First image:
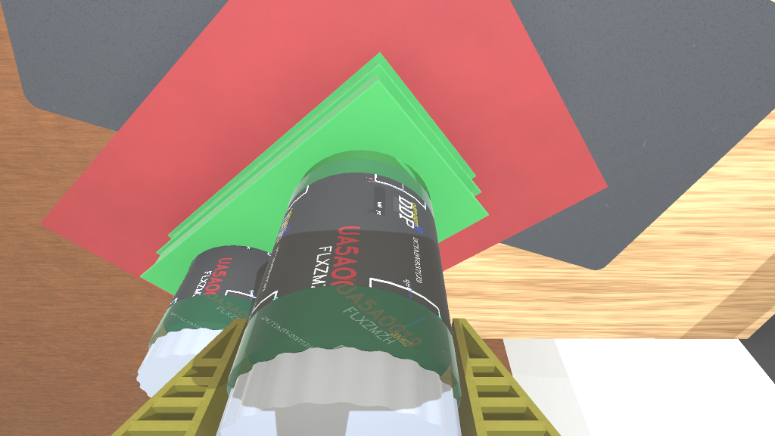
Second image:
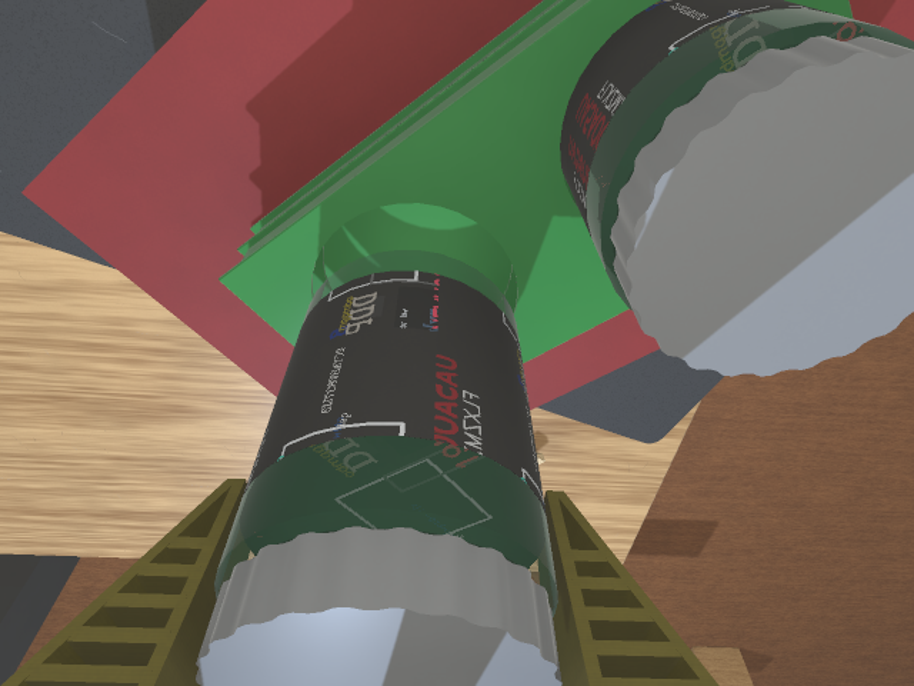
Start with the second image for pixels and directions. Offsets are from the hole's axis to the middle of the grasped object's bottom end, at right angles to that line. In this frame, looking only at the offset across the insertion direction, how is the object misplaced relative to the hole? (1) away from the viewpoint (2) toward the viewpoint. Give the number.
1
